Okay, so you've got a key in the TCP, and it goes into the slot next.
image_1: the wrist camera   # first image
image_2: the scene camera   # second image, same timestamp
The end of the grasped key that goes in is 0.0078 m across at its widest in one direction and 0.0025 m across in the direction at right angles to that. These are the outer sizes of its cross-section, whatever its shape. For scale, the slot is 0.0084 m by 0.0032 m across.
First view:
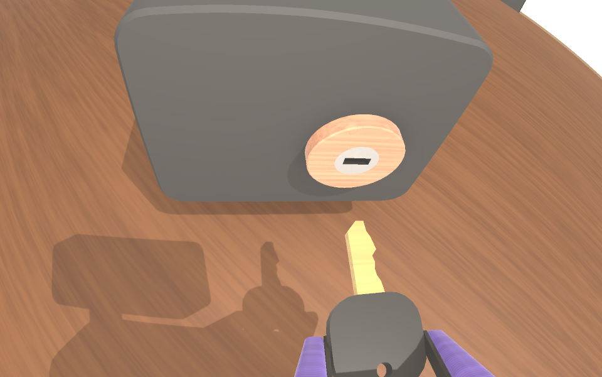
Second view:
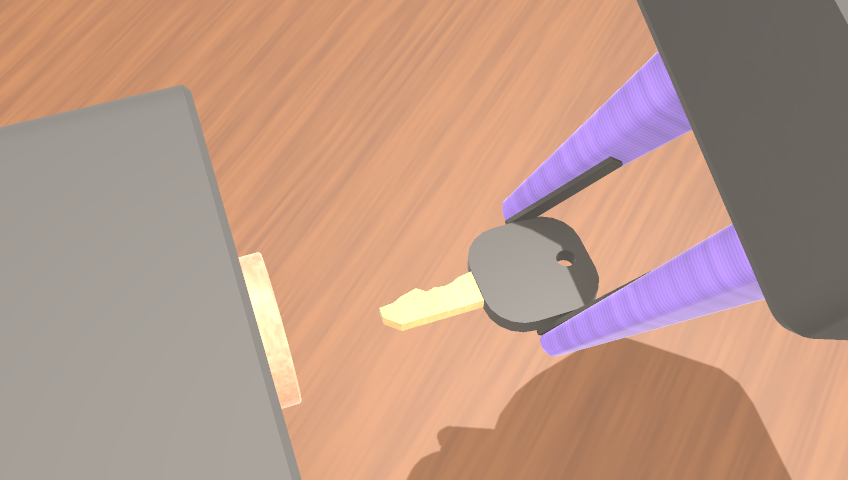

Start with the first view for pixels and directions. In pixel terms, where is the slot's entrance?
[356, 161]

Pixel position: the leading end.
[357, 223]

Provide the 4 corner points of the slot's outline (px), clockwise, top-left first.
[345, 157], [371, 158], [368, 164], [342, 164]

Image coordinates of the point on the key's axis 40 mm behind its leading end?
[381, 371]

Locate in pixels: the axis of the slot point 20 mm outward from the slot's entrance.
[369, 220]

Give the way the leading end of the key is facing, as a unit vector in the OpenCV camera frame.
[-0.09, -0.85, 0.52]

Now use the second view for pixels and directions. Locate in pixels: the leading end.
[381, 316]

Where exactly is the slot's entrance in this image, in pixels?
[280, 326]

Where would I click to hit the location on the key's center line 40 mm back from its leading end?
[565, 262]

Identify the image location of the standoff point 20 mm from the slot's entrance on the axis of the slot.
[378, 299]

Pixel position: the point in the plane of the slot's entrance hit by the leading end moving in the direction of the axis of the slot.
[285, 343]

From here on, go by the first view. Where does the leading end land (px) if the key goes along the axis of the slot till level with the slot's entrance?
[346, 164]

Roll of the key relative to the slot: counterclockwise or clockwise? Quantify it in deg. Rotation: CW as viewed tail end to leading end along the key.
clockwise, 1 degree

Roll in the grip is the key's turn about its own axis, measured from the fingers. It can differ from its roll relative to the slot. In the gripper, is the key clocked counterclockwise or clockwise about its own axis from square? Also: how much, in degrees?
clockwise, 10 degrees

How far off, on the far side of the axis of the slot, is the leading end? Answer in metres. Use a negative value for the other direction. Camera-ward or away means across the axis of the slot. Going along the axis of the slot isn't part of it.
0.0006

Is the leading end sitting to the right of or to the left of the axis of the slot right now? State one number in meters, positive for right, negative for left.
-0.0034

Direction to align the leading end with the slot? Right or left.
right
